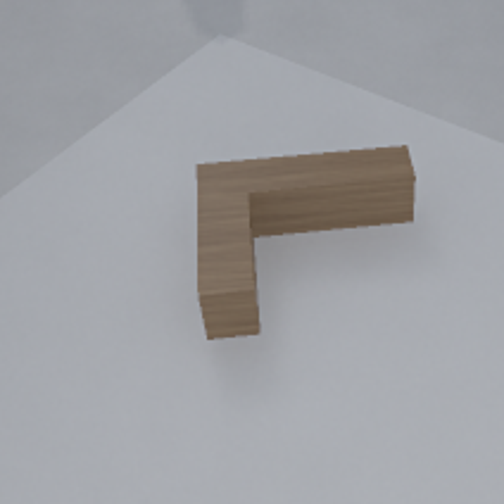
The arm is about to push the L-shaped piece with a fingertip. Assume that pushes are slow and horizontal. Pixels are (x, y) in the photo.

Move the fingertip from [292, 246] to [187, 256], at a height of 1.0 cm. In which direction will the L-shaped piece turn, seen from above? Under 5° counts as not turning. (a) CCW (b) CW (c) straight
b
